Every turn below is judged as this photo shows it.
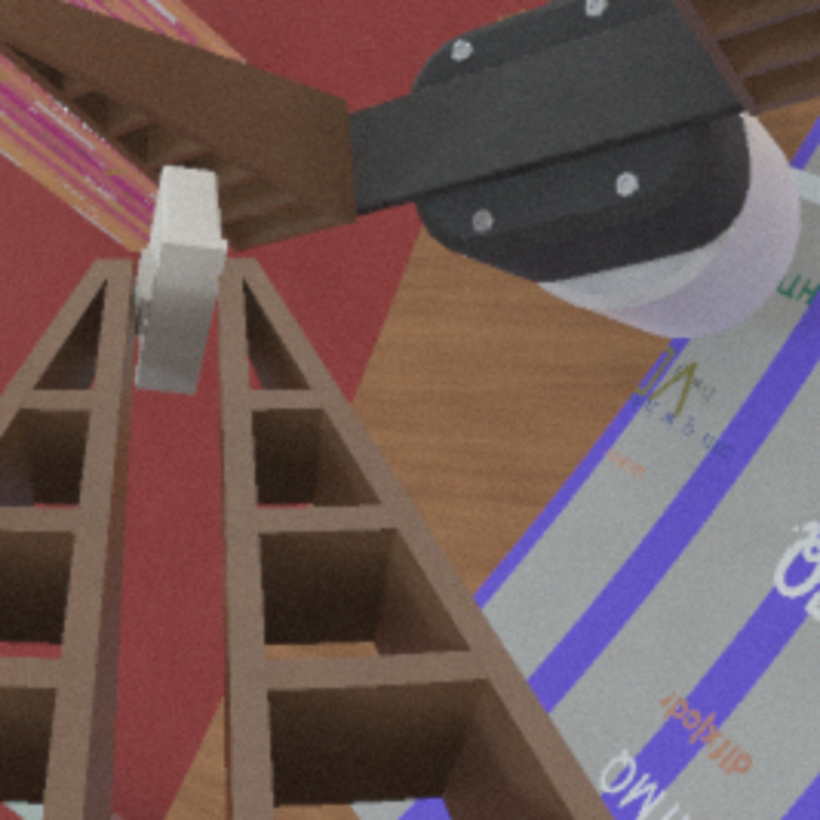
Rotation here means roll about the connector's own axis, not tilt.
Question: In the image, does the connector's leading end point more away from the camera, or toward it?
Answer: away
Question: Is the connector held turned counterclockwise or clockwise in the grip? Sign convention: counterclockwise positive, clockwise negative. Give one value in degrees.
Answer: -10
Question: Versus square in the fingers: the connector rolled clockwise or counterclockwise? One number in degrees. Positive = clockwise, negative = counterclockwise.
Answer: 10
